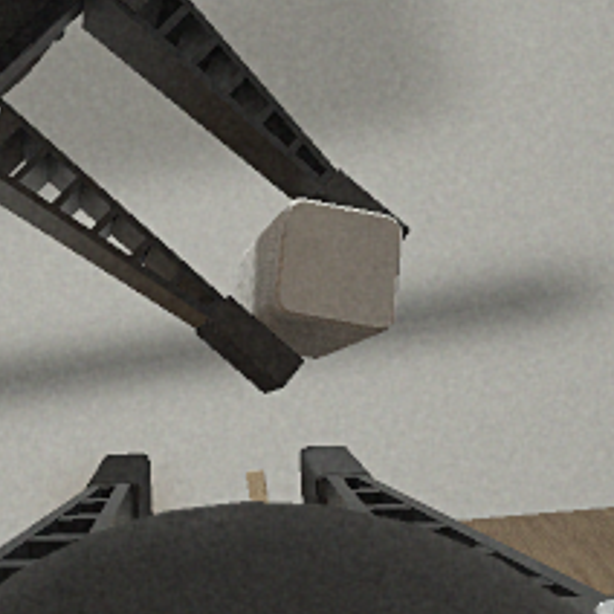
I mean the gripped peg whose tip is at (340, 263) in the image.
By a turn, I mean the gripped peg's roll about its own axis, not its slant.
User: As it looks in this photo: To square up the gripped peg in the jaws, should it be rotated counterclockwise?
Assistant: No
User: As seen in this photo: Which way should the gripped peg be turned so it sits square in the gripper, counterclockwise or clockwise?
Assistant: Clockwise
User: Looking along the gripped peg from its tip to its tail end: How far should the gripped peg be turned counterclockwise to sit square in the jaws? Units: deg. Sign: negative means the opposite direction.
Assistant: -31.7
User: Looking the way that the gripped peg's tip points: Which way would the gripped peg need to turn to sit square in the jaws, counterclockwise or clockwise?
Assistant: Counterclockwise
